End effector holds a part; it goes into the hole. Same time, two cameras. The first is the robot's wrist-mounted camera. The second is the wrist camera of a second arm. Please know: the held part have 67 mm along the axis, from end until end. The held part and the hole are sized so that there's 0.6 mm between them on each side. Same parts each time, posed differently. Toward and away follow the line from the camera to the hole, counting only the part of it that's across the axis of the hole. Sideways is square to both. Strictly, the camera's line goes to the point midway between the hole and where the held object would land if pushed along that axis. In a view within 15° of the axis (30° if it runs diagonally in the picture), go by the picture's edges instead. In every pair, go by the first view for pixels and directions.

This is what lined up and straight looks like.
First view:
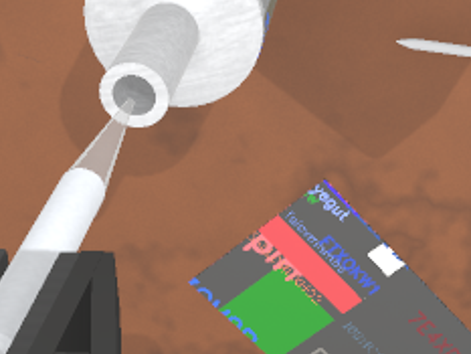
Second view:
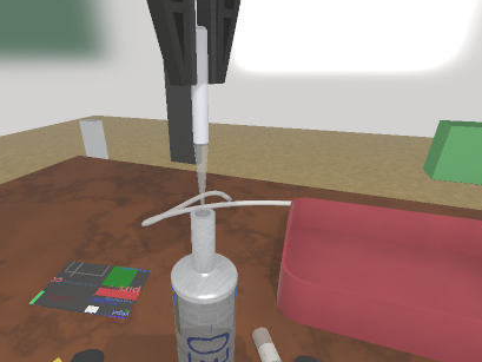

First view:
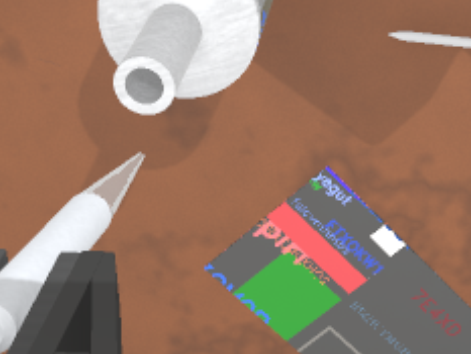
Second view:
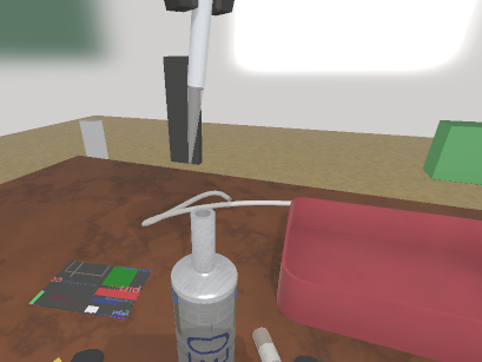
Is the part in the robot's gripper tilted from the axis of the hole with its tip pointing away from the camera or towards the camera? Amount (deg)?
9° away
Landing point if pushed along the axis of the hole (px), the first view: (168, 98)
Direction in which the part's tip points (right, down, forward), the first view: [0.03, -0.37, 0.93]
